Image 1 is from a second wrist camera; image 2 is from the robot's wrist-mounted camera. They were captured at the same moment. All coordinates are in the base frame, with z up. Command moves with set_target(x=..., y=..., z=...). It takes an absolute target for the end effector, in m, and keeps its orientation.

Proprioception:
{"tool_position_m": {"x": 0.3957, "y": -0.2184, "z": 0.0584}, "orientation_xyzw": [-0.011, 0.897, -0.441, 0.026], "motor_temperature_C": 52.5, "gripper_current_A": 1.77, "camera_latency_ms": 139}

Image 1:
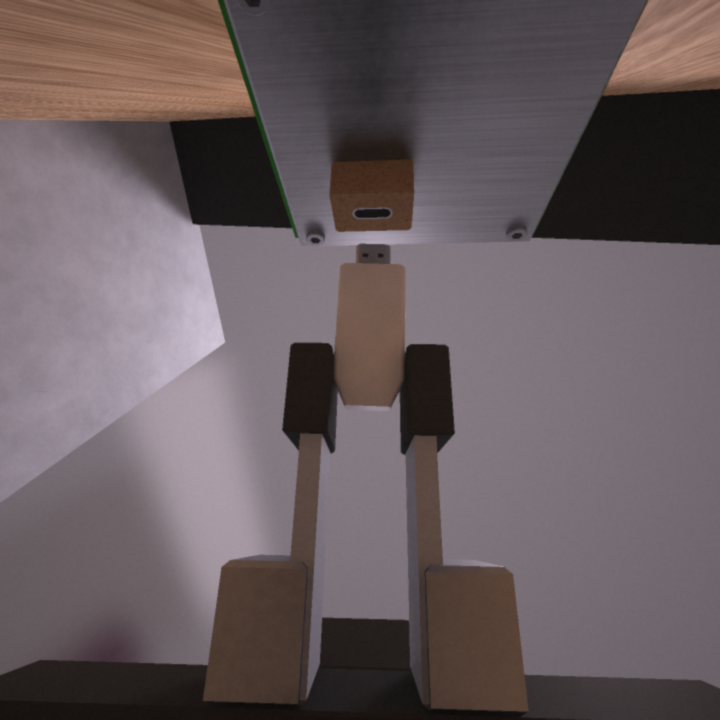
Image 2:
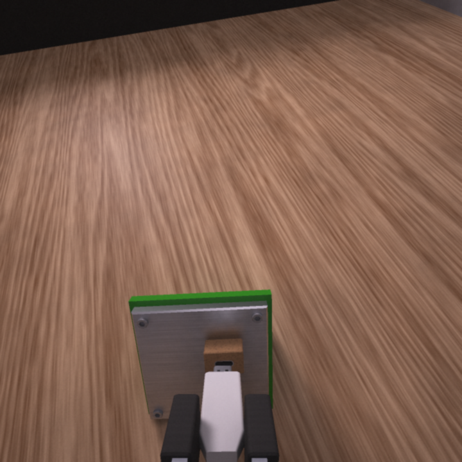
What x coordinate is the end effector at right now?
0.3957
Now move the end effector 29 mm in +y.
set_target(x=0.3957, y=-0.1894, z=0.0584)
